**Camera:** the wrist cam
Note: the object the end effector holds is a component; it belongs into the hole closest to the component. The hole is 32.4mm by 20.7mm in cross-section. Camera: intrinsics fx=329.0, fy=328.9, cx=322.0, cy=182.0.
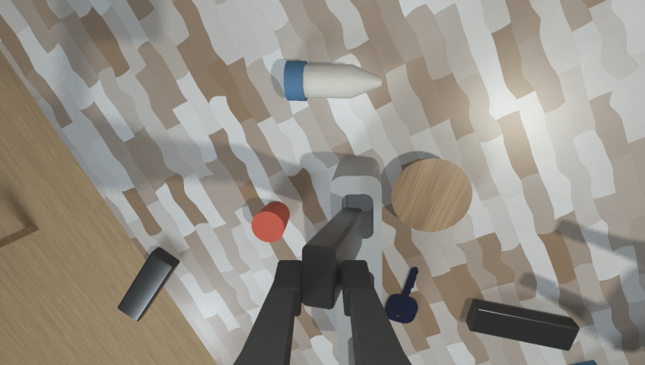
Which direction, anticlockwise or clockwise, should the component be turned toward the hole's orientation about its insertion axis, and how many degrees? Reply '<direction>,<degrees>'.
anticlockwise,3
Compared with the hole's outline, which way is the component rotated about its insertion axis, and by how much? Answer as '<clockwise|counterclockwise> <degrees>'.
clockwise 3
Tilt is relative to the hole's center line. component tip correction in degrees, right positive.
-7
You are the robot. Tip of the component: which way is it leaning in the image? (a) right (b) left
a
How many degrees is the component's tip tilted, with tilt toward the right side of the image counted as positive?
7°
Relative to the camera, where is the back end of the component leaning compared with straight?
Toward the camera
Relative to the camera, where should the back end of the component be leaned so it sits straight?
Away from the camera
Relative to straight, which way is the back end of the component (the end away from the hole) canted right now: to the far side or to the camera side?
Camera side
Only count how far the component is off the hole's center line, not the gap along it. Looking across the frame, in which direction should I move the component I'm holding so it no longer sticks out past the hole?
To the right.
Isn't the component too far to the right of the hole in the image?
No
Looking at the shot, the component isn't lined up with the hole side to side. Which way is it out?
Left
